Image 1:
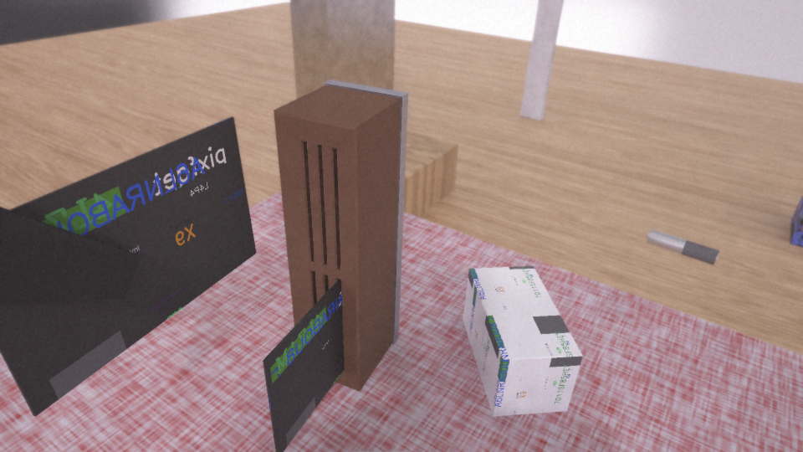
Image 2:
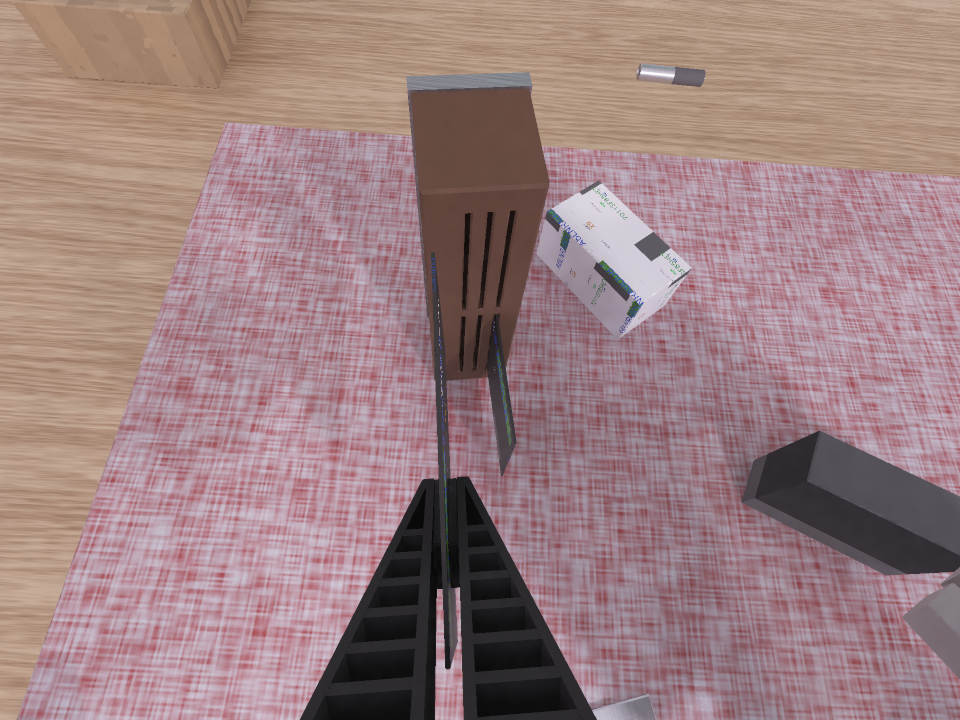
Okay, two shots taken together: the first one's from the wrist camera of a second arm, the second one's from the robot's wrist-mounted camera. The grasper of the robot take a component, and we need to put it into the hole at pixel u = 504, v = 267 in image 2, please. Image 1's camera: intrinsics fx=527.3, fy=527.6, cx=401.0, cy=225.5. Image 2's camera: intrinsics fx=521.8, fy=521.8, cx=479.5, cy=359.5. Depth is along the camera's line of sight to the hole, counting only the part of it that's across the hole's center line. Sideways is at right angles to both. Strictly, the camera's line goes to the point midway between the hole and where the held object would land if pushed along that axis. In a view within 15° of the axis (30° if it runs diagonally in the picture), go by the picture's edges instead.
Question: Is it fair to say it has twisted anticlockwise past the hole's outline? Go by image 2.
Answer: Yes
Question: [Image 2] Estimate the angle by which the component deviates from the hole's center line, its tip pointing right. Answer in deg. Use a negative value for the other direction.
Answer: 3
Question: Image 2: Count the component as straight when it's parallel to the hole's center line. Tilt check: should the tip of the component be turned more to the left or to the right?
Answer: left
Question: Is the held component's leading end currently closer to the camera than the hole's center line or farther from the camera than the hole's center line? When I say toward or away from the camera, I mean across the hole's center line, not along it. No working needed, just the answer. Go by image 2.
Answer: closer
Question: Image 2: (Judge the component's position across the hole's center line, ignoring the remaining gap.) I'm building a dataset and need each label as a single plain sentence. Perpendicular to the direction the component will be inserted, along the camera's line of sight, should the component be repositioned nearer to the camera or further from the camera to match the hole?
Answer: It should be repositioned further from the camera.
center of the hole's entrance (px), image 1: [336, 214]
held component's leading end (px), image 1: [245, 189]
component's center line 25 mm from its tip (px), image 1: [192, 220]
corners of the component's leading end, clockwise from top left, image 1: [232, 120], [234, 120], [256, 249], [254, 249]
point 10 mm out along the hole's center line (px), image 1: [322, 225]
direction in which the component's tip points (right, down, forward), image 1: [0.46, -0.45, 0.77]
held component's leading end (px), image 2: [439, 308]
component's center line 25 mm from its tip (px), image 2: [442, 390]
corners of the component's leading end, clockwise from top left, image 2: [431, 255], [435, 255], [444, 347], [442, 347]
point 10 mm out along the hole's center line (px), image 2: [508, 292]
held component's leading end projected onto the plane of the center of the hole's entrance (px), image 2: [432, 242]
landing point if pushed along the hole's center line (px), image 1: [283, 165]
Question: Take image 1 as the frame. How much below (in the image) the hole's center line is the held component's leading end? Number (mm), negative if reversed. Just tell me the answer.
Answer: -27
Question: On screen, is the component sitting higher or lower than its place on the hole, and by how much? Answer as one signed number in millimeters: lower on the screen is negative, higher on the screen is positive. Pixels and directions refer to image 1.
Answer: +27 mm
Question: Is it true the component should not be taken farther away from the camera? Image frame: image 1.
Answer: Yes
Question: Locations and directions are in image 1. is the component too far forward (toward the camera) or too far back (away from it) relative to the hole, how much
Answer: too far back, 7 mm
